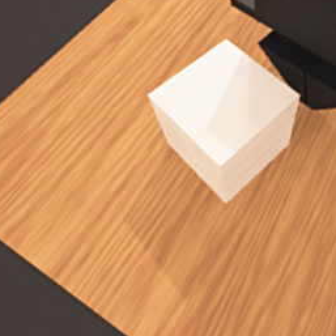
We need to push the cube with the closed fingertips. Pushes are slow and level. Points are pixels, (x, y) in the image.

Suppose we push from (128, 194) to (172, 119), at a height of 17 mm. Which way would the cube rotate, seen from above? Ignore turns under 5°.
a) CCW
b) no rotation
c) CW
c
